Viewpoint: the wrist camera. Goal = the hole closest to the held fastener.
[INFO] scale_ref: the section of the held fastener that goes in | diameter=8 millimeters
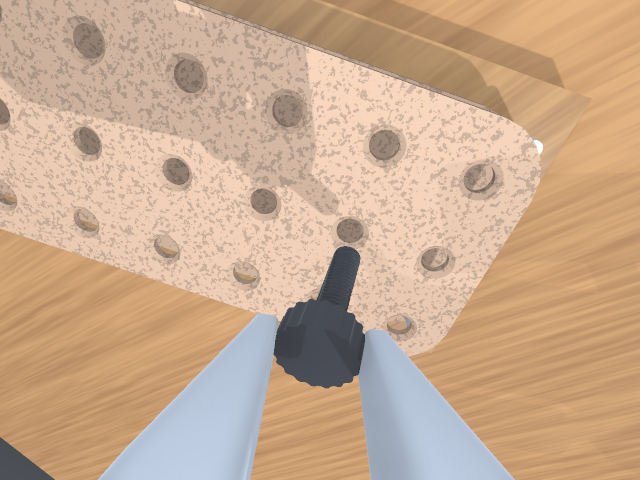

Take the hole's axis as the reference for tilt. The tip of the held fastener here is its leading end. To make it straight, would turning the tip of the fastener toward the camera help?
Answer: No

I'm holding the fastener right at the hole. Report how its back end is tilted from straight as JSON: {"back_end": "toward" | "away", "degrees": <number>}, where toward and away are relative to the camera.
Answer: {"back_end": "away", "degrees": 6.1}

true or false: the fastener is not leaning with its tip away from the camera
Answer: true

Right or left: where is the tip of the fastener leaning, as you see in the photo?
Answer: right
